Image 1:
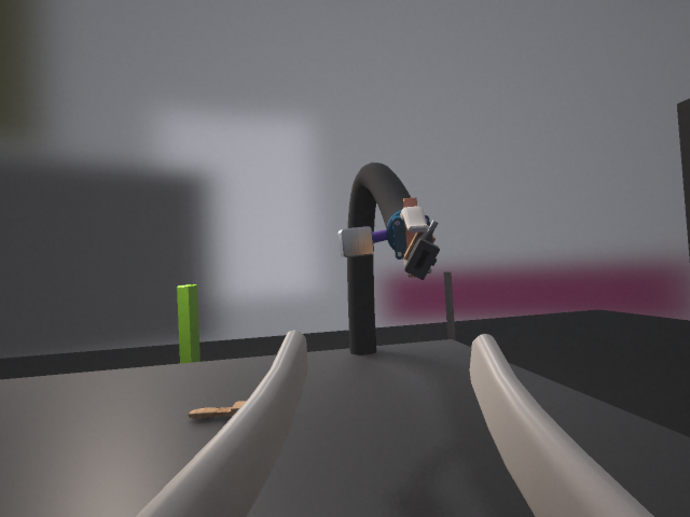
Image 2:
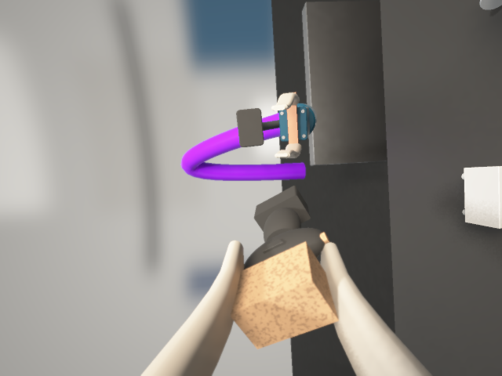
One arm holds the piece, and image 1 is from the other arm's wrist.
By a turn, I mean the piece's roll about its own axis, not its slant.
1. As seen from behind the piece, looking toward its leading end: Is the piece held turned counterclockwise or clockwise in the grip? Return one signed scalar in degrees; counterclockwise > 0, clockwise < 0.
31
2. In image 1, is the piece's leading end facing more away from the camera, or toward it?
toward
